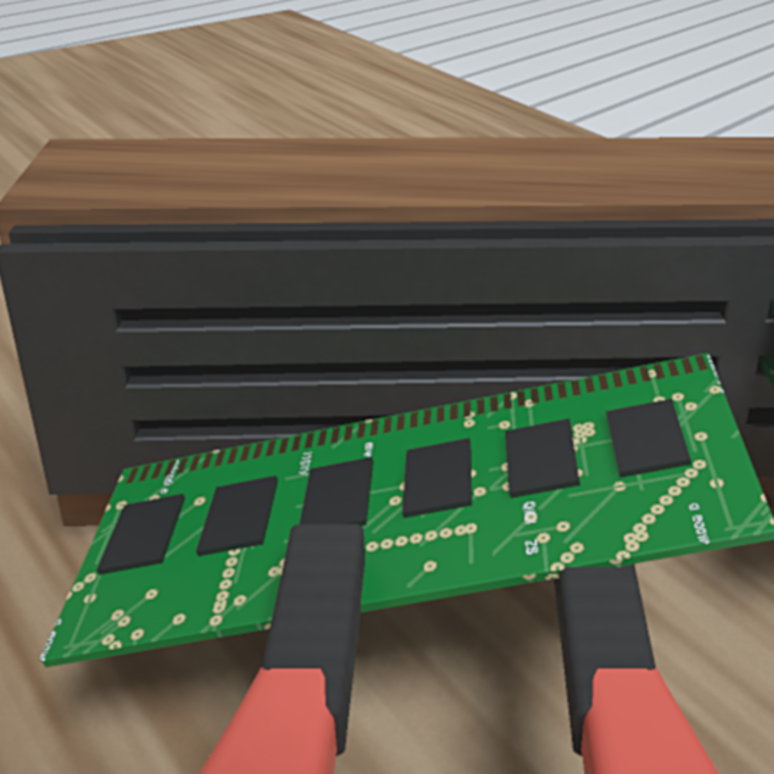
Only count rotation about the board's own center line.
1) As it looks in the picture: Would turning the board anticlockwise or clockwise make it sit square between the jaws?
Clockwise

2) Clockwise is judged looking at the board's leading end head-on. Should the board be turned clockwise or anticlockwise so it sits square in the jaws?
Anticlockwise
